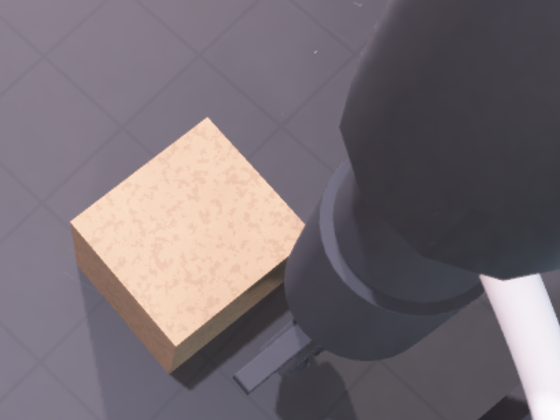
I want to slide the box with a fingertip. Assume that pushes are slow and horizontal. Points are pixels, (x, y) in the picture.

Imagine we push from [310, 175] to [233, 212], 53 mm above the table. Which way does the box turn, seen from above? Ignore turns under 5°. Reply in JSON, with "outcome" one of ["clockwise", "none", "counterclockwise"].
{"outcome": "none"}
